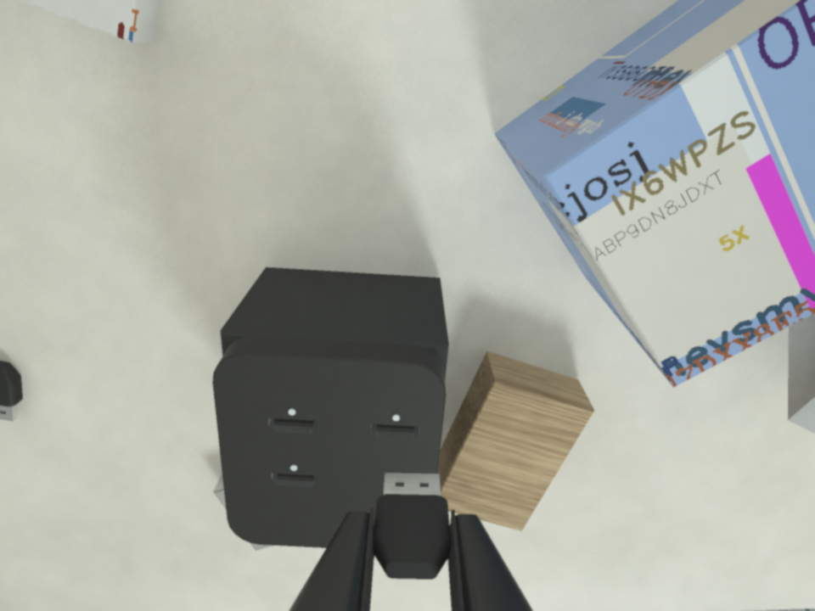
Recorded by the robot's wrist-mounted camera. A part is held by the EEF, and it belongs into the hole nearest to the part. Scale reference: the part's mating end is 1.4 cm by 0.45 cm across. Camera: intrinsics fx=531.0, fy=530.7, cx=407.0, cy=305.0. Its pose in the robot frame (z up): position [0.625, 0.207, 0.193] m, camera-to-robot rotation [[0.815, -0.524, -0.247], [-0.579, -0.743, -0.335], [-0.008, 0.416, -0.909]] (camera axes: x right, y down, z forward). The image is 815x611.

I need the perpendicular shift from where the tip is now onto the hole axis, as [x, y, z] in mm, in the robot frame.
[-4.3, 2.4, 0.0]

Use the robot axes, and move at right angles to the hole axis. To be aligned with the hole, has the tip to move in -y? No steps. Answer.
no

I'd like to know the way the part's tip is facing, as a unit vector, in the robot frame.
[0.00, 0.00, -1.00]

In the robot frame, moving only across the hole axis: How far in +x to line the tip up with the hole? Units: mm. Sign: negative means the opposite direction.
-4.3

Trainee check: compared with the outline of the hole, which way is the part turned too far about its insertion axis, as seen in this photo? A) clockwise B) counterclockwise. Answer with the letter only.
B

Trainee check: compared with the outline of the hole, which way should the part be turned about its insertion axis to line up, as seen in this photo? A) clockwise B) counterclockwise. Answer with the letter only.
A
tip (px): (411, 479)
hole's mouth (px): (395, 431)
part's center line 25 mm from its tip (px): (411, 561)
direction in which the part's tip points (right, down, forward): [0.01, -0.42, 0.91]
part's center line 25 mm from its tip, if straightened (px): (411, 561)
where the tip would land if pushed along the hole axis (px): (411, 430)
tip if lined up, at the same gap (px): (393, 481)
